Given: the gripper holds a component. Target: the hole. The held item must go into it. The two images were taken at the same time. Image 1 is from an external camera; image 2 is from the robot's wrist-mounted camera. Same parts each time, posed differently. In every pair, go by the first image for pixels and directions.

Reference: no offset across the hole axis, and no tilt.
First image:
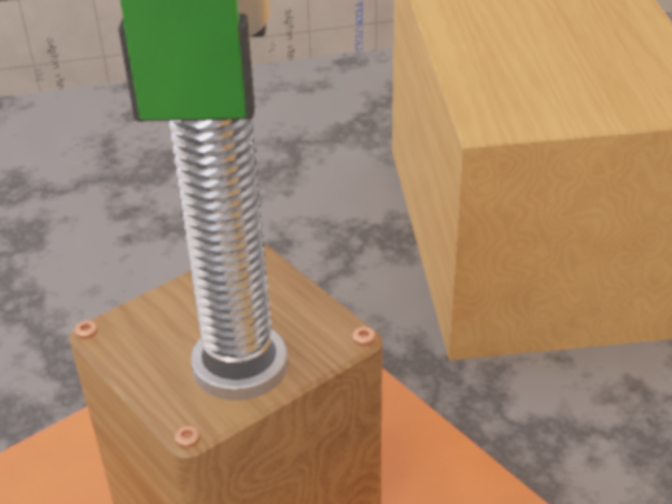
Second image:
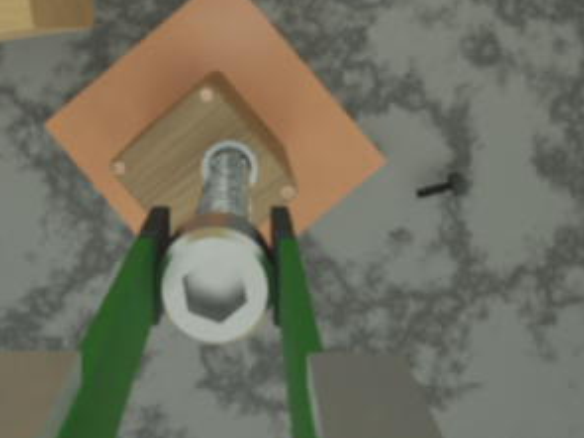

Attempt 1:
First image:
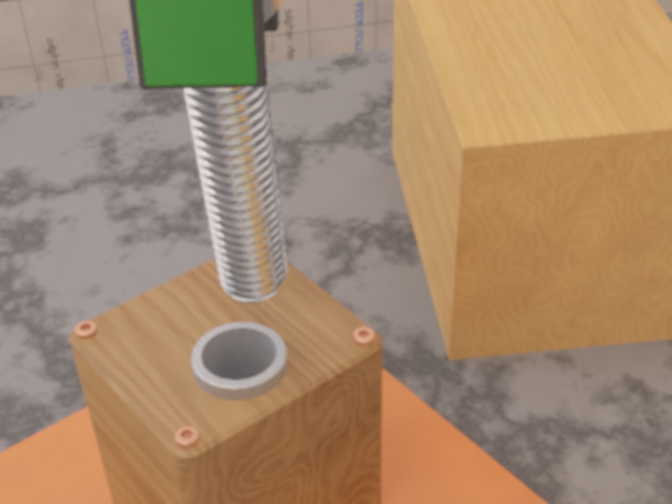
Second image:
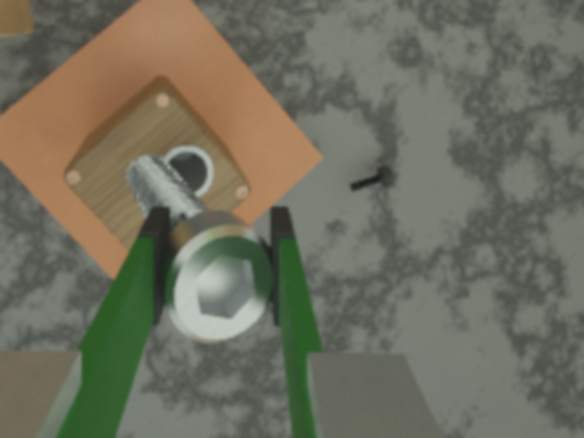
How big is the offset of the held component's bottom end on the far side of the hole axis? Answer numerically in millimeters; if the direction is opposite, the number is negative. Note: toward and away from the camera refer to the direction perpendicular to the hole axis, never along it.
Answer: 18

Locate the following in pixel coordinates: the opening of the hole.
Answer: (238, 353)

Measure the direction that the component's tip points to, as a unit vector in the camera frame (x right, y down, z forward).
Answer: [0.06, 0.57, 0.82]

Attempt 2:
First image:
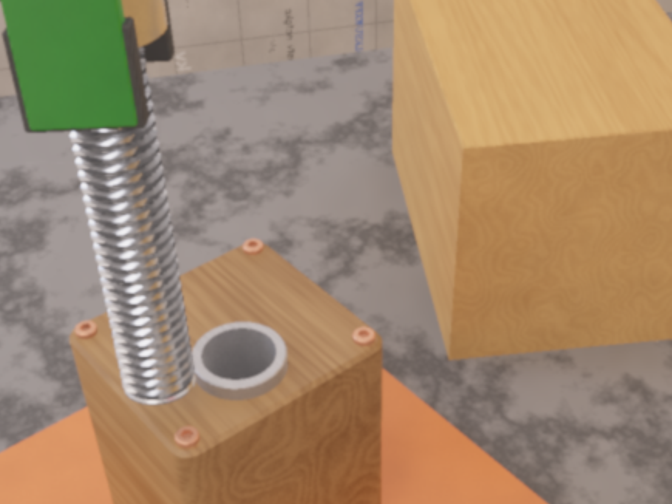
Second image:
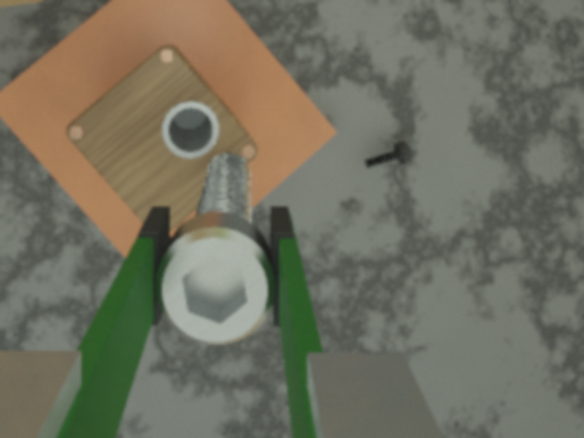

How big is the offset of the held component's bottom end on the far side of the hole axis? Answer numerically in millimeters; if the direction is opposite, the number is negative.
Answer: -13

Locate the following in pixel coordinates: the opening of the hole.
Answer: (238, 353)

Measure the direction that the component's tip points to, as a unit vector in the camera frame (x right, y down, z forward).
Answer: [0.07, 0.80, 0.59]

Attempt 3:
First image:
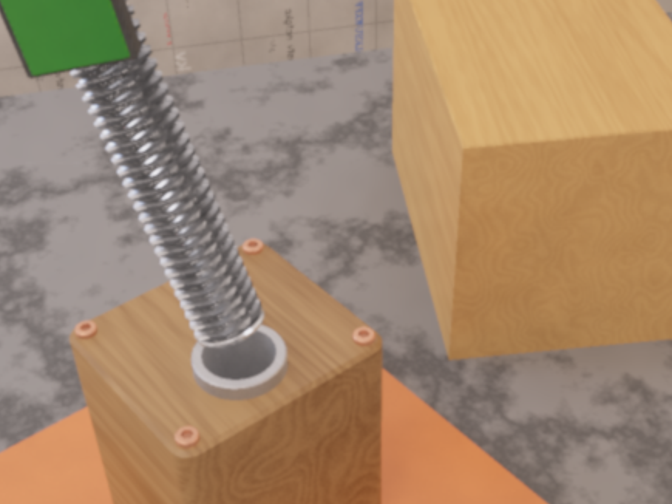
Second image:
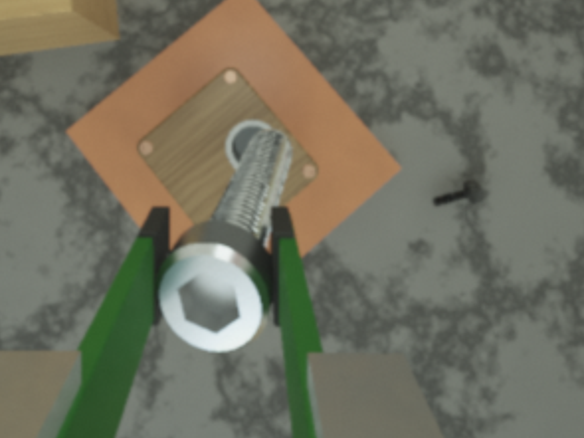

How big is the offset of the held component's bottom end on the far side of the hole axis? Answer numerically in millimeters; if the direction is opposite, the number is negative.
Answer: -8

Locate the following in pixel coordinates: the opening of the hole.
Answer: (238, 353)

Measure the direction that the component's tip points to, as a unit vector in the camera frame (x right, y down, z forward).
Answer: [0.34, 0.81, 0.48]

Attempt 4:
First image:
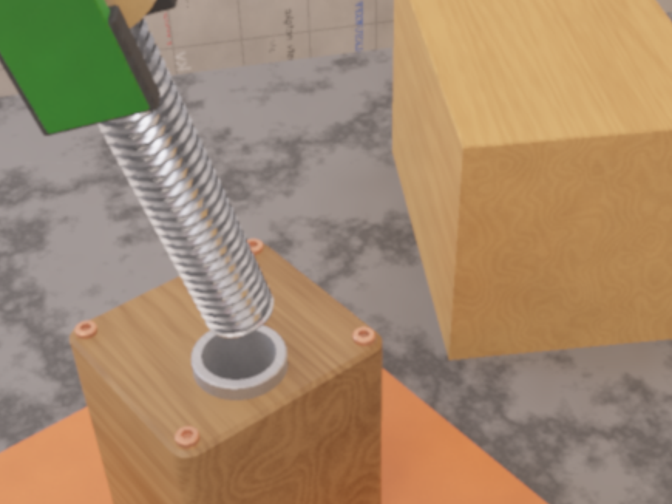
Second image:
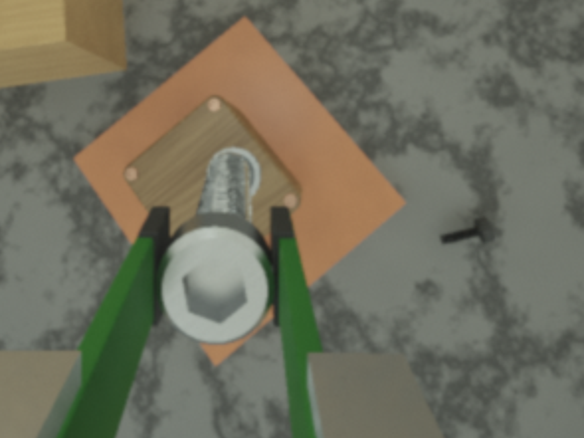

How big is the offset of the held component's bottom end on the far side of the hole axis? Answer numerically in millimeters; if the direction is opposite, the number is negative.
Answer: 0

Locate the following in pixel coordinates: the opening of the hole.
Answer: (238, 353)

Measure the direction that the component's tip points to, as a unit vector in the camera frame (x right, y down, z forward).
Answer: [0.29, 0.62, 0.73]
